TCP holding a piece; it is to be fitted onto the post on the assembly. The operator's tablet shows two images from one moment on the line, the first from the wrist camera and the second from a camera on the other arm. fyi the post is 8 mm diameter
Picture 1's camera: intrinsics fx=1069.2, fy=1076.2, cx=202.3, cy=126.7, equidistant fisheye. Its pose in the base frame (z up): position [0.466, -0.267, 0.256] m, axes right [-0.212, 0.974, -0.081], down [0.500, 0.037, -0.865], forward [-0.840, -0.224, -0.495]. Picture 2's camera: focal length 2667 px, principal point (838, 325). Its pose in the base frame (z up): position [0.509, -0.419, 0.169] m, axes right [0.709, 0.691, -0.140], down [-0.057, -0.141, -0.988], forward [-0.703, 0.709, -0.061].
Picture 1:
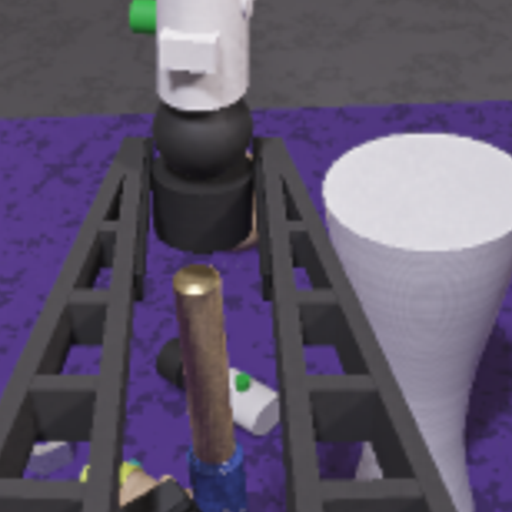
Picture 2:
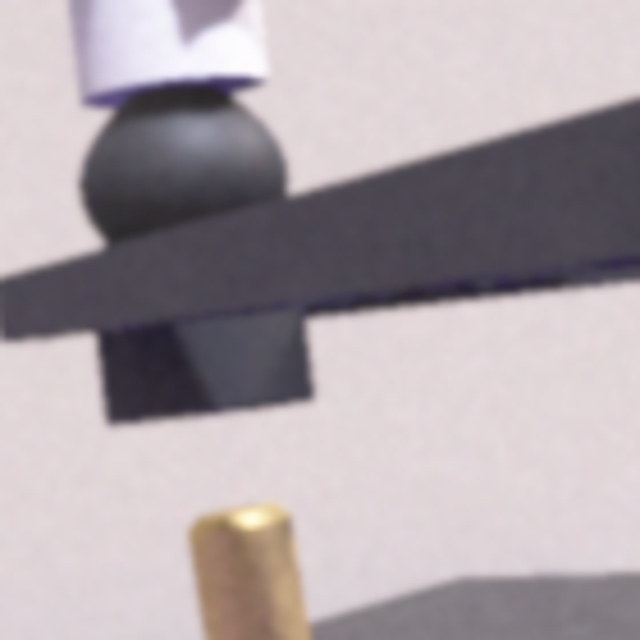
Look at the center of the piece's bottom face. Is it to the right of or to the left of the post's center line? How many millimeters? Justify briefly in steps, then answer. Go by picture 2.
Bottom at (212, 414), post at (237, 511)
Gap along the axis ≈ 7.5 mm
Pushed straight on, it lands at (226, 508)
Its miss has a component of 10.3 px to the left
Scale that way ≈ 13.21 px/mm
Offset = 10.3 / 13.21 = 0.8 mm
Answer: Left, 0.8 mm
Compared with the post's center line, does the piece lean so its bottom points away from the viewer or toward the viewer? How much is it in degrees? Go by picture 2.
Toward, 5 deg
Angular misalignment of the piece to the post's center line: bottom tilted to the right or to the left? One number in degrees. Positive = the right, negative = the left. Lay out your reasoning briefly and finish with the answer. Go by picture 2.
Bottom at (212, 414)
30 mm back along its center line: (166, 34)
If it were straight, that would be at (152, 32)
The difference has a component of 14.1 px to the right
At about 13.18 px/mm, that's 14.1 / 13.18 = 1.1 mm
Its rear end leans asin(1.1 / 30) = 2° that way, so its bottom points to the left
Answer: -2
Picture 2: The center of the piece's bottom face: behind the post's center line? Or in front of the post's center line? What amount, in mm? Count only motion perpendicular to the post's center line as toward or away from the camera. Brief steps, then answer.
Picture 2: bottom at (212, 414), post at (237, 511)
Picture 1: bottom at (202, 226), post at (195, 275)
Let g be the gap along the axis, d the offset away from picture 2's camera, and s the offset to the right in picture 2
s ≈ -0.8 mm
In picture 2 it looks 7.8 mm out along the axis: 1.0 g + 0.1 d = 7.8
In picture 1 it looks 2.0 mm across the axis (right is positive): 0.75 d + 0.66 s = 2.0
Solving: g = 7.5 mm, d = 3.4 mm
Answer: Behind, 3.4 mm
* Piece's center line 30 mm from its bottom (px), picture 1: (202, 58)
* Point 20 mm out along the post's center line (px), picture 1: (184, 172)
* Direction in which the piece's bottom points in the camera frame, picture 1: [0.00, 0.88, 0.47]
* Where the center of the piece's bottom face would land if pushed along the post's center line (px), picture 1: (206, 263)
